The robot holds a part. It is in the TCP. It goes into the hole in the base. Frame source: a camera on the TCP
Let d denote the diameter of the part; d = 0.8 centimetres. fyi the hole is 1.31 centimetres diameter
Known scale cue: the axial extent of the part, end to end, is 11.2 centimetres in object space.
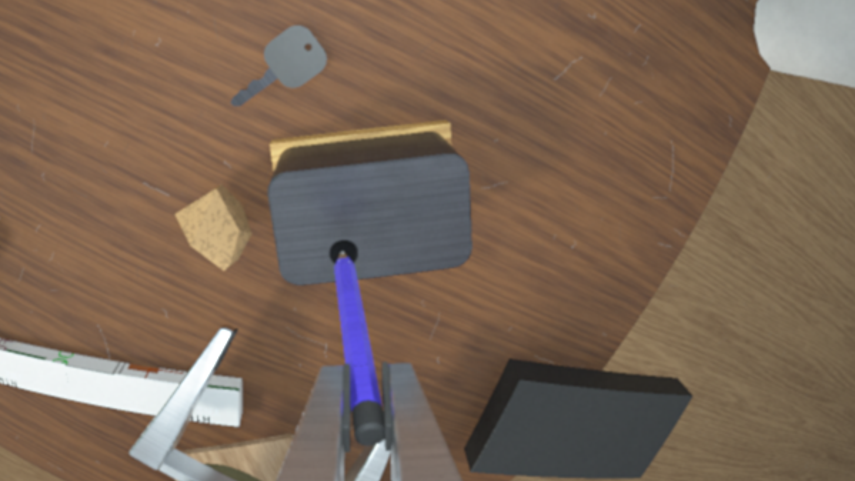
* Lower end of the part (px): [342, 252]
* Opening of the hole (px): [343, 253]
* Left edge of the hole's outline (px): [329, 254]
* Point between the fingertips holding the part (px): [366, 375]
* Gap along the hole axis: 11.6 mm
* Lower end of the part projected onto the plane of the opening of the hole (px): [341, 242]
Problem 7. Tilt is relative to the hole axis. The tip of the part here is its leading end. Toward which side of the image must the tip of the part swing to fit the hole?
Right
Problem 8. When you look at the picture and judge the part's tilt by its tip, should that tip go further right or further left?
The tip should go further right.
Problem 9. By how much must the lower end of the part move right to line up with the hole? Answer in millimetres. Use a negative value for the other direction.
+0.7
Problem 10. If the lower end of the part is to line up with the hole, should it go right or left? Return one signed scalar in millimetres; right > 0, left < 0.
+0.7
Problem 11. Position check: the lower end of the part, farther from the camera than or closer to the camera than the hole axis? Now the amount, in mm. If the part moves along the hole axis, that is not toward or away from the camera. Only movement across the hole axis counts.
5.5 mm closer
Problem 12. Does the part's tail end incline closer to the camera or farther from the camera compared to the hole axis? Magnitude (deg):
1° farther
